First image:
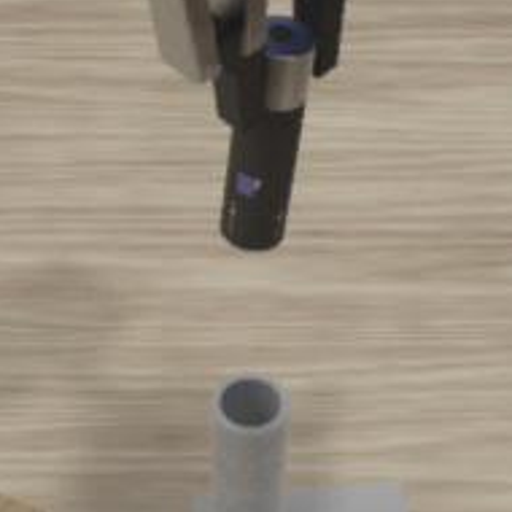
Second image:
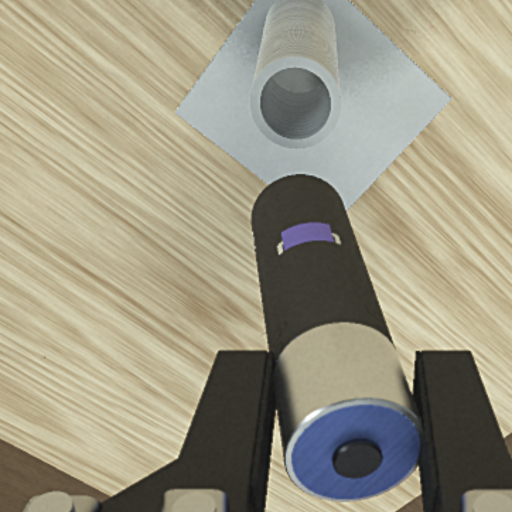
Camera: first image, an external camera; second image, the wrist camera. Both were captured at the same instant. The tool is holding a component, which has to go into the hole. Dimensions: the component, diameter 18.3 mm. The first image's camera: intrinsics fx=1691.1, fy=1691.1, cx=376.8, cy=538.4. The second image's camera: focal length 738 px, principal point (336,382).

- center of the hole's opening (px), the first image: (250,402)
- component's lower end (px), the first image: (251,230)
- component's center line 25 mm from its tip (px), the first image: (262,160)
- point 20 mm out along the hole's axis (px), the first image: (251,362)
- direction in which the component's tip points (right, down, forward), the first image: [-0.17, 0.61, 0.77]
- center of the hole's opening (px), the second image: (295,104)
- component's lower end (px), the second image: (298,218)
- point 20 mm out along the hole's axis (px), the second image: (293,131)
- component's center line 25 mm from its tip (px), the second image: (315,286)
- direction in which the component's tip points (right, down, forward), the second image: [-0.15, -0.63, 0.76]
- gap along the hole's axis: 74 mm
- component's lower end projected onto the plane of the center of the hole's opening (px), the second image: (303,92)
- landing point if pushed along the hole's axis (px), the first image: (247,392)
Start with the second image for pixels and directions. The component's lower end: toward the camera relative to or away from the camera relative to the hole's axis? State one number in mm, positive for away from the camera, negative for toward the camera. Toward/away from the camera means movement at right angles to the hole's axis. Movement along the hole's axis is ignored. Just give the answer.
-4
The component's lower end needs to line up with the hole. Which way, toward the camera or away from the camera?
away
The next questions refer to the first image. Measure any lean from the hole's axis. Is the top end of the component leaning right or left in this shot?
Right.
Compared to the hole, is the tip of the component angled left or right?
Left.
